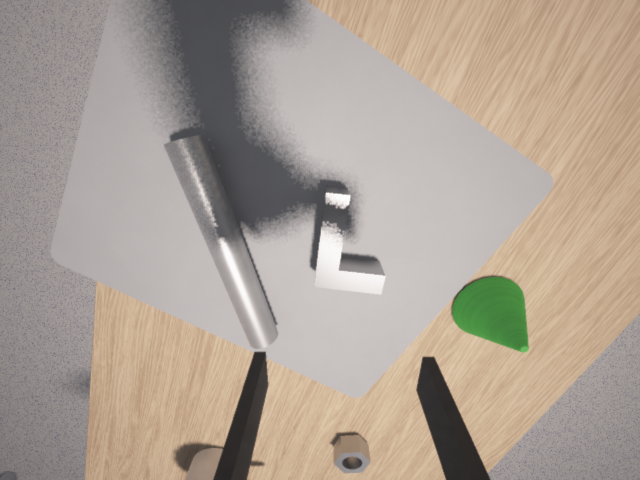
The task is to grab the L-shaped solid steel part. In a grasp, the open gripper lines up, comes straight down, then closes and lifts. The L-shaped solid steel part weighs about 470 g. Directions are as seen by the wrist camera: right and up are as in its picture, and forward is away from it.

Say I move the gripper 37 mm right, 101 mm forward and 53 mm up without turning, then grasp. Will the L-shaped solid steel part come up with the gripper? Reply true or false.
false

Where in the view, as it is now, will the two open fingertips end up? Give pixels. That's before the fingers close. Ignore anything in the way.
(333, 251) and (421, 253)

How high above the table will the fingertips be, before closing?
17 mm
